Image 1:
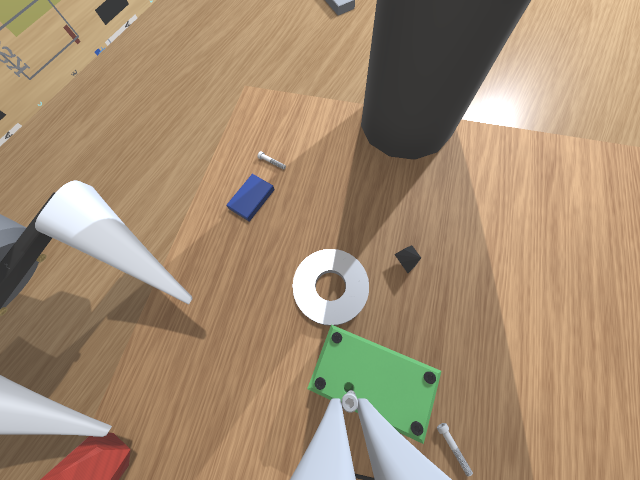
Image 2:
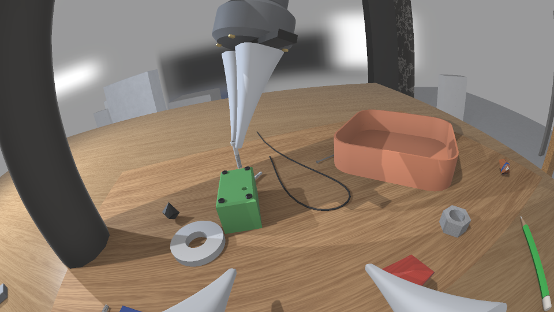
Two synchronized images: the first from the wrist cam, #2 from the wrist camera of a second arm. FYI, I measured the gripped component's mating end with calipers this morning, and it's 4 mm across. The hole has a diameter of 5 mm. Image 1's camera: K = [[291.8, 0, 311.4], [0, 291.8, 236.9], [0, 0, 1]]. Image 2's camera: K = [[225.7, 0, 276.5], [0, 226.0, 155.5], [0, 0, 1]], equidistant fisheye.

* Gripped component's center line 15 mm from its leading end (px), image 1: (350, 399)
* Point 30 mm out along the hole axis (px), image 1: (352, 397)
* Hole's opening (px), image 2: (244, 188)
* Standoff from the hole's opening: 22.1 mm
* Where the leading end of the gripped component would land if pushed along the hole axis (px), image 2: (244, 188)

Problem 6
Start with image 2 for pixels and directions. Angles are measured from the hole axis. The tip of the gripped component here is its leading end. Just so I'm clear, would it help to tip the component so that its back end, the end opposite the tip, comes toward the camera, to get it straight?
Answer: No
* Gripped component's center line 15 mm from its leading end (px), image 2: (236, 152)
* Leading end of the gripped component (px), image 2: (239, 167)
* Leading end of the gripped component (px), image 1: (351, 395)
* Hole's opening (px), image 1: (348, 388)
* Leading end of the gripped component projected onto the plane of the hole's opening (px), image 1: (348, 388)
